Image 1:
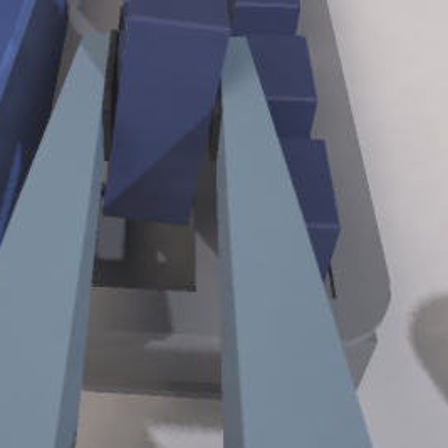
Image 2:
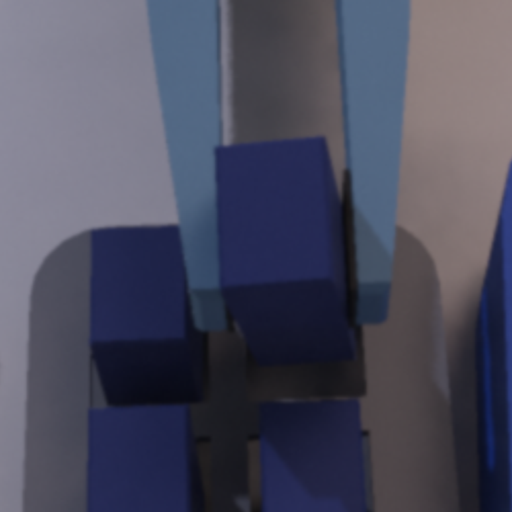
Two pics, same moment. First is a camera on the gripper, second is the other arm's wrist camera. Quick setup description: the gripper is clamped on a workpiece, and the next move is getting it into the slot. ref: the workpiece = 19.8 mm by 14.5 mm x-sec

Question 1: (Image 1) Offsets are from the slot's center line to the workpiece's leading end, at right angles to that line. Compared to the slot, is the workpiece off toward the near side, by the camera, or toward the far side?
Toward the far side, 1.4 mm.
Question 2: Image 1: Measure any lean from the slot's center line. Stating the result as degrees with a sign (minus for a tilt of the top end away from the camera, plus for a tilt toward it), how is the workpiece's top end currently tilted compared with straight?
-9.8°
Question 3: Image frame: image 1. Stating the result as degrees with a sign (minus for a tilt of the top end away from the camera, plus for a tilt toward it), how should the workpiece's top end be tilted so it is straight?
+9.8°
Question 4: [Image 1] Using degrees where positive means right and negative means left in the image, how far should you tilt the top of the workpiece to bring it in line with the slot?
-6.7°
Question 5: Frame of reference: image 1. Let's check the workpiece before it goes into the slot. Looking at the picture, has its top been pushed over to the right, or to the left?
Right
